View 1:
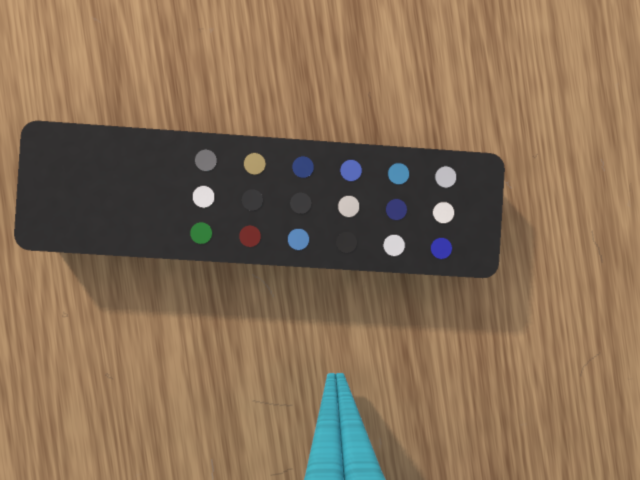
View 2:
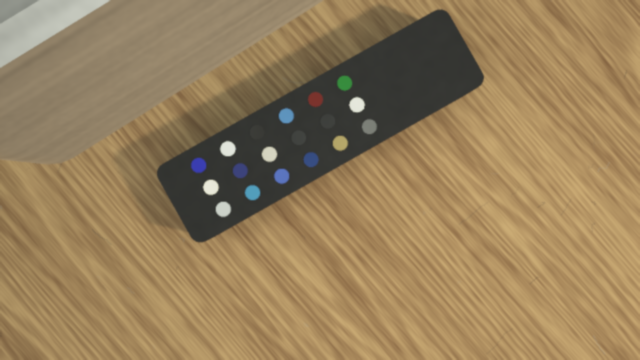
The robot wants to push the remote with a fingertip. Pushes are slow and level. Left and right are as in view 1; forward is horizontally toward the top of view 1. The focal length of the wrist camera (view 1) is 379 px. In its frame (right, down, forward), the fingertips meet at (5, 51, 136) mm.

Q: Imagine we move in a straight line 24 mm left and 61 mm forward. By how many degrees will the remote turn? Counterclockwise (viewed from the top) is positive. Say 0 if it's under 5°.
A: 0

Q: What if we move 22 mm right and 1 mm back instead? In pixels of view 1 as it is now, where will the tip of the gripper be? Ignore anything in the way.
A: (395, 382)

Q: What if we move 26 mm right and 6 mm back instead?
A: (406, 397)
